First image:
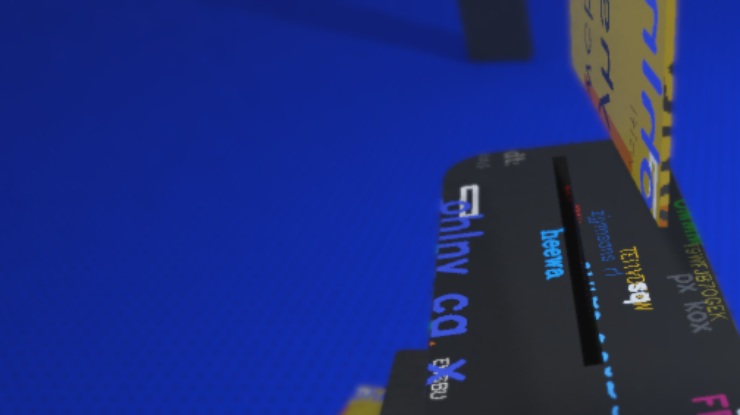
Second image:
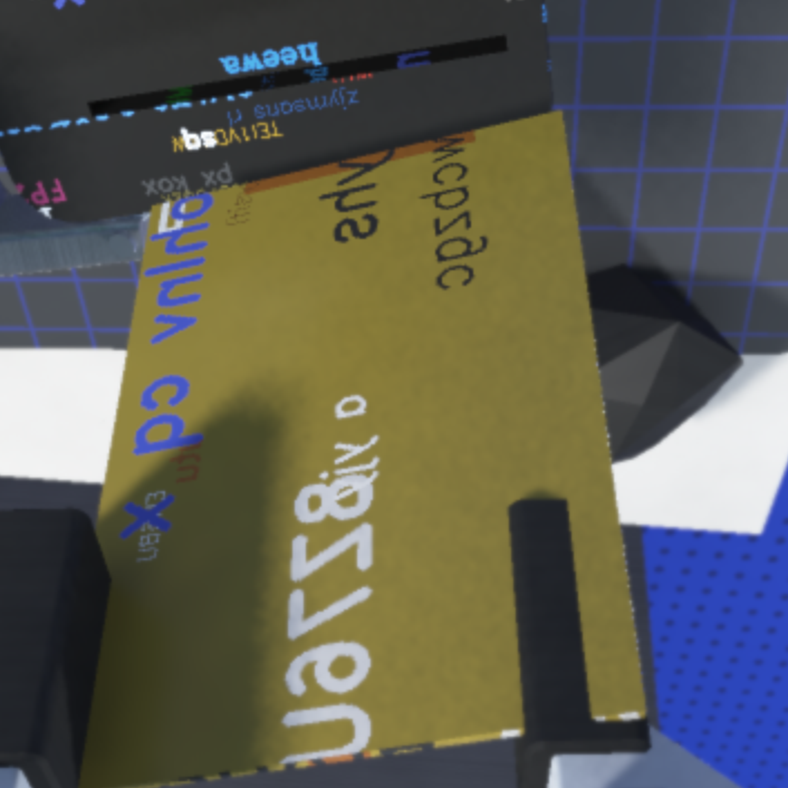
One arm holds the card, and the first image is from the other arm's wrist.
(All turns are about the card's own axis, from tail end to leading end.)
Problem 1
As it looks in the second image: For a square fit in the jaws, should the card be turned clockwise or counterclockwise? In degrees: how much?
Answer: 14 deg clockwise
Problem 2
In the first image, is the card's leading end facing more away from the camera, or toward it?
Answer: away
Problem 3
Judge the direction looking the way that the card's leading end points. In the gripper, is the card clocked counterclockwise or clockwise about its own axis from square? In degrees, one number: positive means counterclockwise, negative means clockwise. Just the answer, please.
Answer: +14
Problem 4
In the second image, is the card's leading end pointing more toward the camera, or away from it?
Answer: away
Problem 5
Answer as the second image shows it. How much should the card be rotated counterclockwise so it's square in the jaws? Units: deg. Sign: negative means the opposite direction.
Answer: -14
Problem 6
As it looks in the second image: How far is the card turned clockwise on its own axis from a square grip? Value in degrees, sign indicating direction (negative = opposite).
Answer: -14
